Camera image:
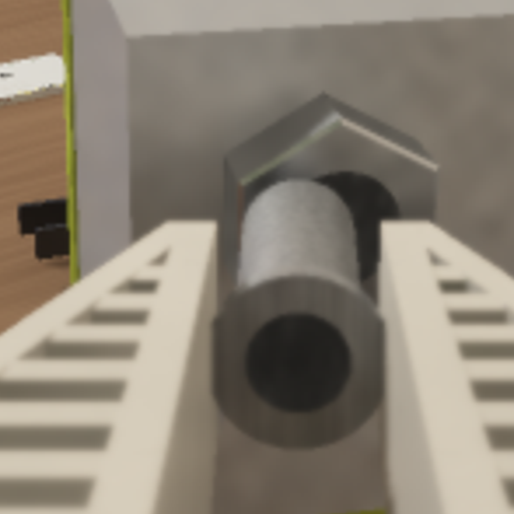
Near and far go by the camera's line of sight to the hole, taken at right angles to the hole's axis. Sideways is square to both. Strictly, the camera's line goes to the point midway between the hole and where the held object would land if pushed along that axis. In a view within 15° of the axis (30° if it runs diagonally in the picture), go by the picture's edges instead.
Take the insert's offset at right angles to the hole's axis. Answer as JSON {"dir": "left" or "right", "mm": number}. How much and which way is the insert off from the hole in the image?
{"dir": "left", "mm": 3.1}

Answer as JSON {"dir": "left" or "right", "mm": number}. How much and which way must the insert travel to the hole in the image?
{"dir": "right", "mm": 3.1}

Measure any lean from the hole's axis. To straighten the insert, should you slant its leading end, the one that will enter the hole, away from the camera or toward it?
toward

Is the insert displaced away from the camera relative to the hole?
No

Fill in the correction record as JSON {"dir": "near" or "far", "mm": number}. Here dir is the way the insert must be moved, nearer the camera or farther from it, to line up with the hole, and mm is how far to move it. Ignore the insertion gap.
{"dir": "far", "mm": 3.2}

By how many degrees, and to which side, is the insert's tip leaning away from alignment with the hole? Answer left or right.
8.4 degrees, right

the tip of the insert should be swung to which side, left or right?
left

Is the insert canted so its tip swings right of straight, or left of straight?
Right
